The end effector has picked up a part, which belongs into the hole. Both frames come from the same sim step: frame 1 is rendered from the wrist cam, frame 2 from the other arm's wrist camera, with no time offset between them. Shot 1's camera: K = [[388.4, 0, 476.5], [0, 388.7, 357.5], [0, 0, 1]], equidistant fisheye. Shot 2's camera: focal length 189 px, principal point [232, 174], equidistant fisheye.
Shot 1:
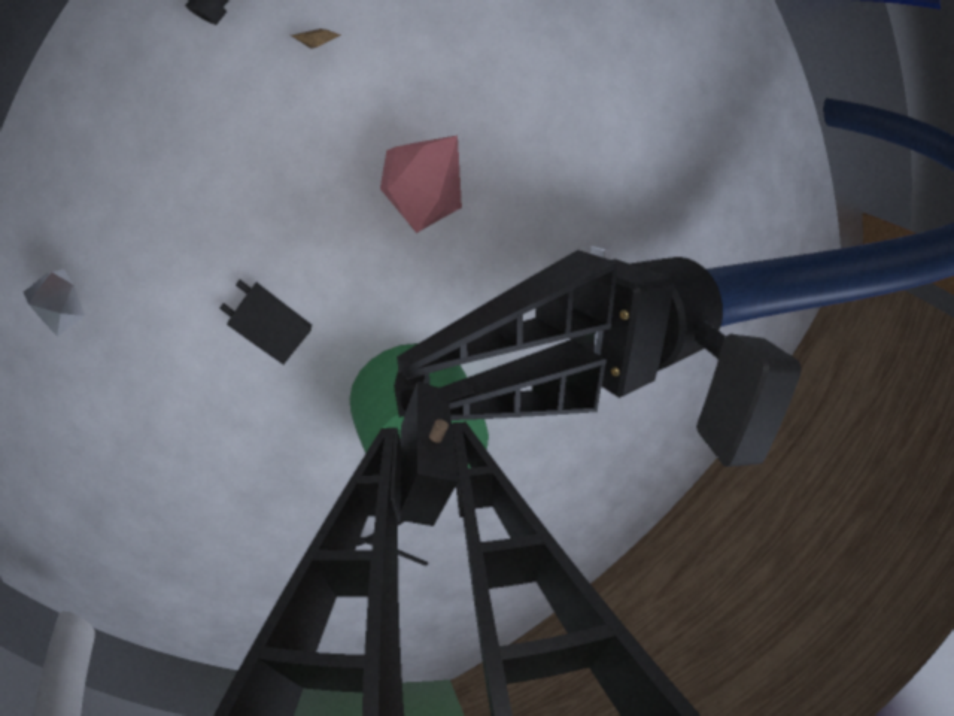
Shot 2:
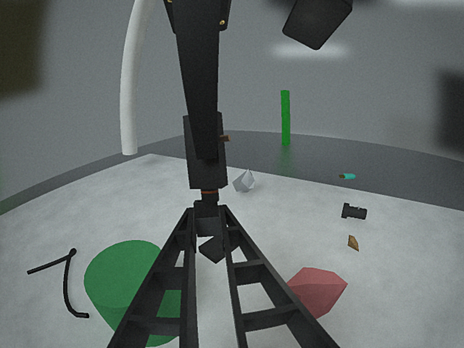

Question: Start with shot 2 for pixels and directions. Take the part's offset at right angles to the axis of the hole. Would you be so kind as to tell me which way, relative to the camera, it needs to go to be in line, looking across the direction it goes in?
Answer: Away from the camera

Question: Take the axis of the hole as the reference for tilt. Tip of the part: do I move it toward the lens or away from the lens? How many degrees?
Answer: Toward the lens, 5°

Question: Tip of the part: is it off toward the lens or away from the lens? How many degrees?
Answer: Away from the lens, 5°

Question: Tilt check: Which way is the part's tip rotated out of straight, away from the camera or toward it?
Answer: The tip is rotated 5° away from the camera.

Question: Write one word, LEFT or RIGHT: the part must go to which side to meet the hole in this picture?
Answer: LEFT
